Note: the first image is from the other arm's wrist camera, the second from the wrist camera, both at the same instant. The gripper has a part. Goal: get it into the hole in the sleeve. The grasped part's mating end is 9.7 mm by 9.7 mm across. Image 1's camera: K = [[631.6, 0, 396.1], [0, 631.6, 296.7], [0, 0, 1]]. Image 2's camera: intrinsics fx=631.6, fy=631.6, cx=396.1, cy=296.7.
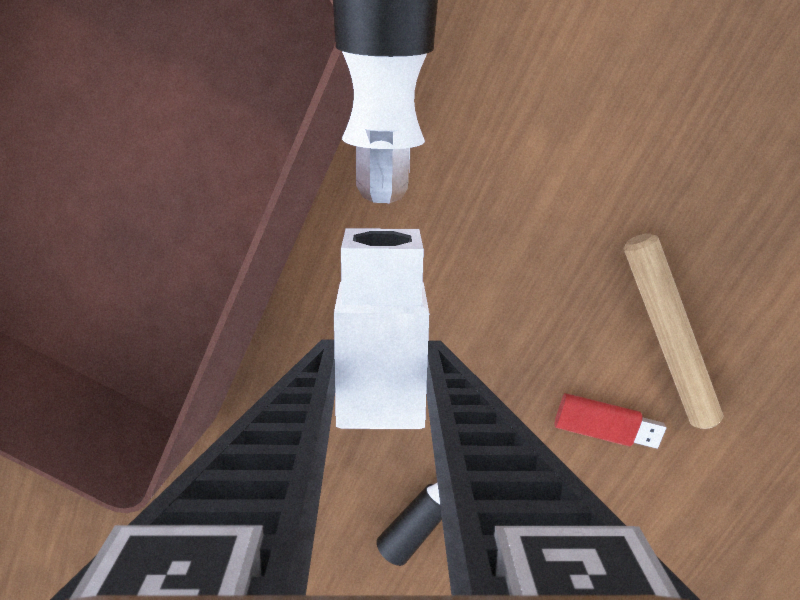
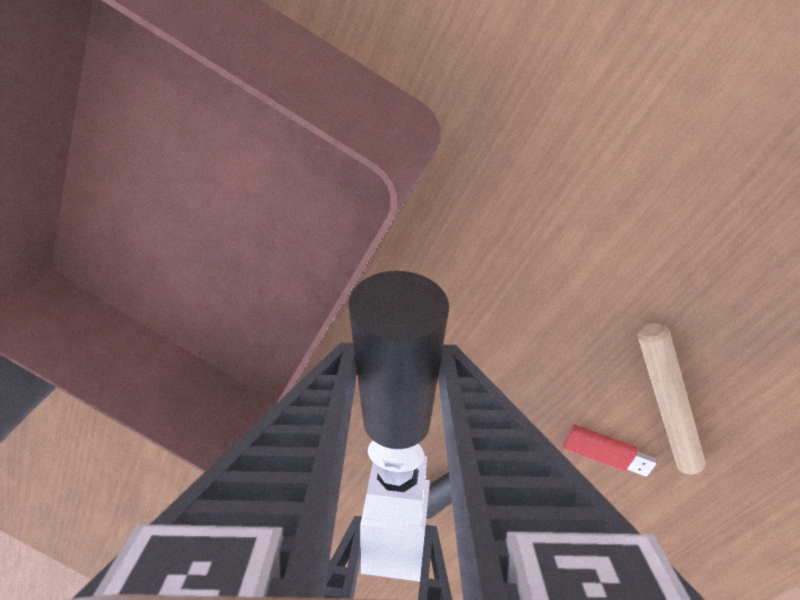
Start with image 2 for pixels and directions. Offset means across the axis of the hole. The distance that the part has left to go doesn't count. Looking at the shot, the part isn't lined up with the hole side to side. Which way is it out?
Left
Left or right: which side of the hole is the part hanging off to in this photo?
left
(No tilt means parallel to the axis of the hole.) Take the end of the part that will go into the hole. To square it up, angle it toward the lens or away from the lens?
Toward the lens
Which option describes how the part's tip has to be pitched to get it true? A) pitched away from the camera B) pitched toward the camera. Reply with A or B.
B
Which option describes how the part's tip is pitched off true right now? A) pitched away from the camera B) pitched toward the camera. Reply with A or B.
A
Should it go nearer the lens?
No
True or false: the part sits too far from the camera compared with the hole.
False
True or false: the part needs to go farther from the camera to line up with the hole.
True
